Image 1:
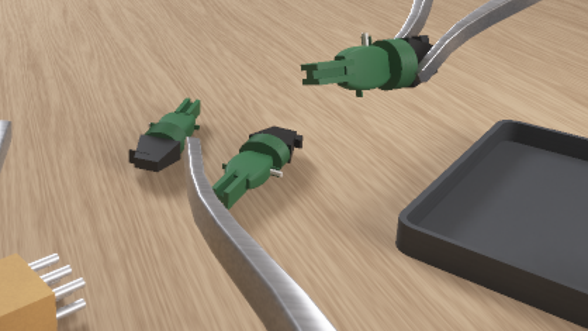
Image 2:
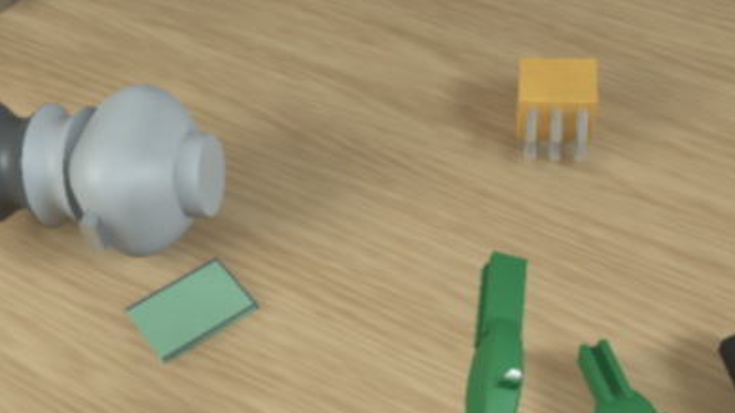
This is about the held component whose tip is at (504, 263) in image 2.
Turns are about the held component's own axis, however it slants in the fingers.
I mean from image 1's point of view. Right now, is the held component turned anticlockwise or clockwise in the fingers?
Anticlockwise

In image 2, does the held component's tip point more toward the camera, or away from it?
Away

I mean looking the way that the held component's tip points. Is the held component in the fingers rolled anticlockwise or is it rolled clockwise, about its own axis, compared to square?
Clockwise

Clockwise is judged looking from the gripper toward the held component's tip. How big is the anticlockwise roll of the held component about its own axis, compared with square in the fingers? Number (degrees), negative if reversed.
-19

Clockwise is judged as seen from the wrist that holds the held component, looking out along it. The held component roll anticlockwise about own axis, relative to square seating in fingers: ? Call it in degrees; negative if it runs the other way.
-19
